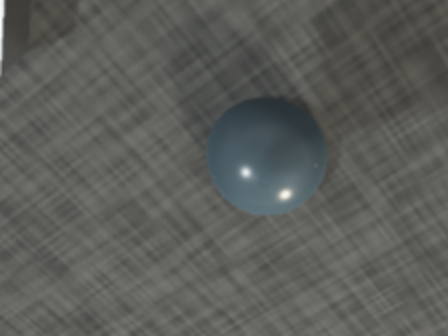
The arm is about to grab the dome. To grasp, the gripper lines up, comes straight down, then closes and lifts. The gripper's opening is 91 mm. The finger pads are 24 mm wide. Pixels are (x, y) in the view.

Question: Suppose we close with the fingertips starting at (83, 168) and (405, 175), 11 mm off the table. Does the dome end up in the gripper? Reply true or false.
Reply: false
